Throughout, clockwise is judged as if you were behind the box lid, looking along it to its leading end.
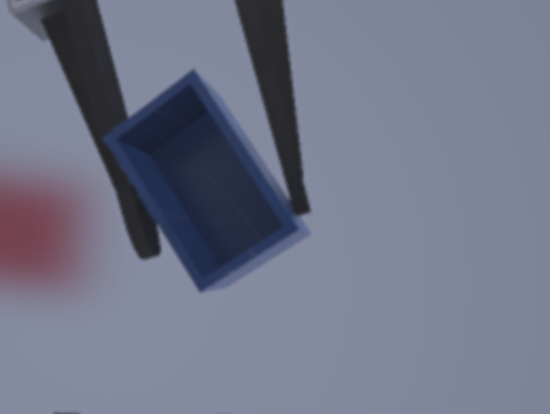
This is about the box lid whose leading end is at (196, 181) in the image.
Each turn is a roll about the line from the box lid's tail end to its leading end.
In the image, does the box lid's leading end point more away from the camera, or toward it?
toward

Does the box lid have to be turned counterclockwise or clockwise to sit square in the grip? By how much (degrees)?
17° counterclockwise
